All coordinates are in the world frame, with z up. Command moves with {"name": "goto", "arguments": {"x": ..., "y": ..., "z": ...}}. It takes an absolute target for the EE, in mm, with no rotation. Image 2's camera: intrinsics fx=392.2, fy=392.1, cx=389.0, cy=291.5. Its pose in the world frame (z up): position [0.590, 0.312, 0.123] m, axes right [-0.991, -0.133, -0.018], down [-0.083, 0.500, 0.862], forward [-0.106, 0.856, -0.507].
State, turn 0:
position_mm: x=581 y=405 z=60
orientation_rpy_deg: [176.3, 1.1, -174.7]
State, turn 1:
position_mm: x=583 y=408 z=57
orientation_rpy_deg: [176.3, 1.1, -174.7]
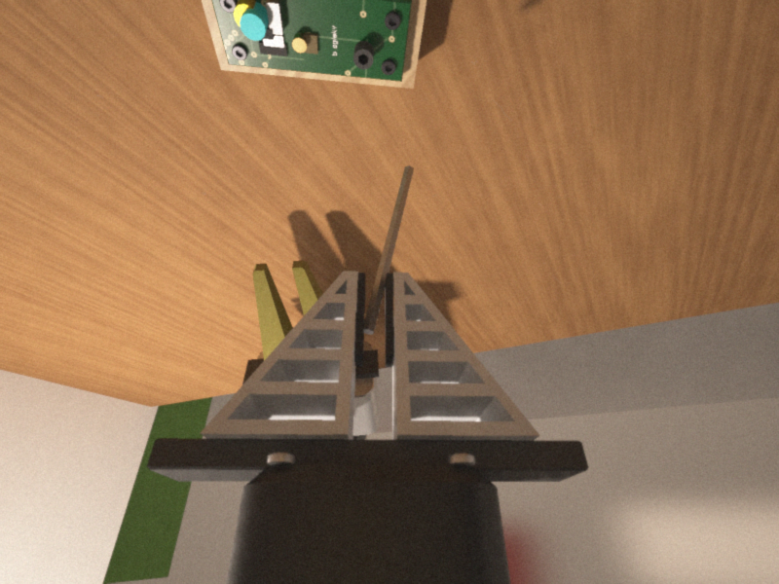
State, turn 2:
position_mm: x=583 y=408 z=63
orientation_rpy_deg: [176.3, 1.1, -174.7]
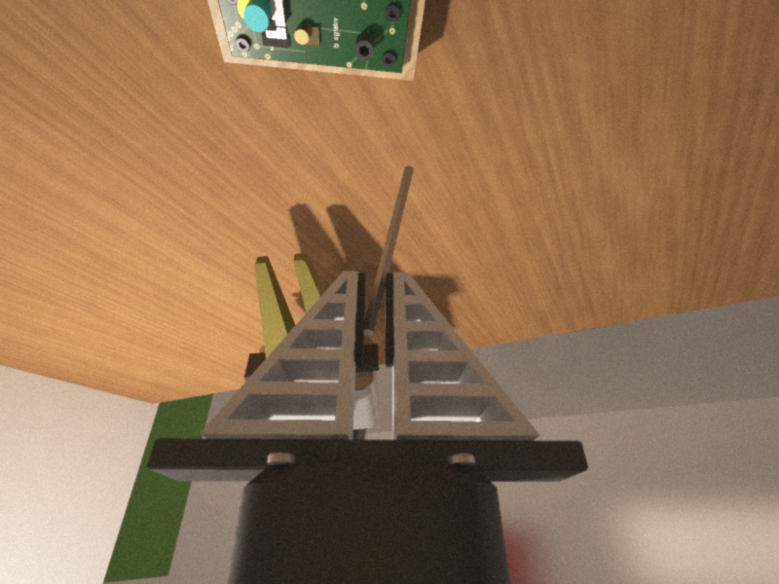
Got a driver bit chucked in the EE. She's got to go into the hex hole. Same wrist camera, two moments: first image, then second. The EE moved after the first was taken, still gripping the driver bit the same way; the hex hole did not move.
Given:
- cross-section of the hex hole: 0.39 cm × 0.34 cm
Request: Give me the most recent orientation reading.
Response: [176.3, 1.1, -174.7]
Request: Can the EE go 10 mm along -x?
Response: {"name": "goto", "arguments": {"x": 573, "y": 408, "z": 63}}
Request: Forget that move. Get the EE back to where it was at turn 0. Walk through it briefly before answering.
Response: Now at x=583 y=408 z=63
Move by x=-2 y=-3 z=-3
x: 583 - 2 = 581
y: 408 - 3 = 405
z: 63 - 3 = 60
=> {"name": "goto", "arguments": {"x": 581, "y": 405, "z": 60}}
